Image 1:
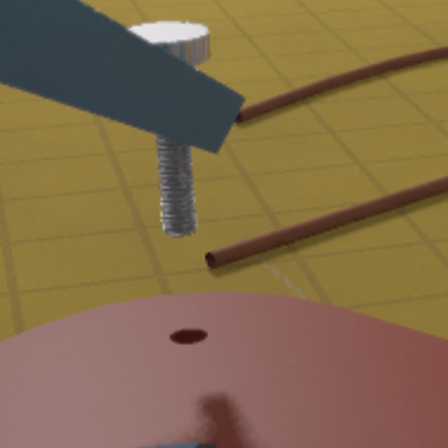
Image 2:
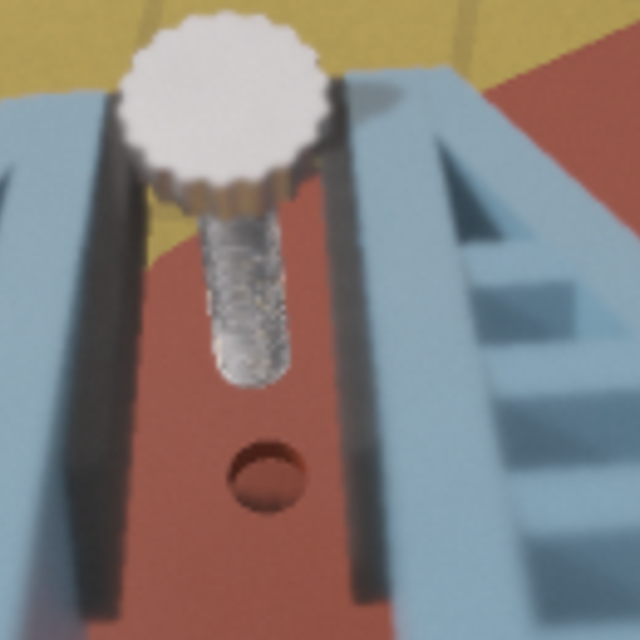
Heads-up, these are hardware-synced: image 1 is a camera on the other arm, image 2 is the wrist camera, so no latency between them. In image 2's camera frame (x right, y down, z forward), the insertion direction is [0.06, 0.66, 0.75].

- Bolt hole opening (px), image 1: (188, 336)
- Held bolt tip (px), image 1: (180, 231)
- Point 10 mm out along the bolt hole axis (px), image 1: (180, 232)
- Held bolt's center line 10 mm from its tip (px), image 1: (171, 121)
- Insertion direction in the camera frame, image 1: [-0.01, 0.92, 0.38]
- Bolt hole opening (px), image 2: (267, 476)
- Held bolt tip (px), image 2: (253, 356)
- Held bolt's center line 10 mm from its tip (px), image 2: (237, 218)
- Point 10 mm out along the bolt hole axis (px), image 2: (253, 358)
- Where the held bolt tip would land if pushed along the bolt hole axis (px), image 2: (267, 477)
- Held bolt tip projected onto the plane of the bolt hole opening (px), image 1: (188, 336)
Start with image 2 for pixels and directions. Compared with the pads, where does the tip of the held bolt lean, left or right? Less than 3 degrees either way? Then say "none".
none
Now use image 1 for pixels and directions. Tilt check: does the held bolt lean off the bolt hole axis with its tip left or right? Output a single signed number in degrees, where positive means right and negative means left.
0
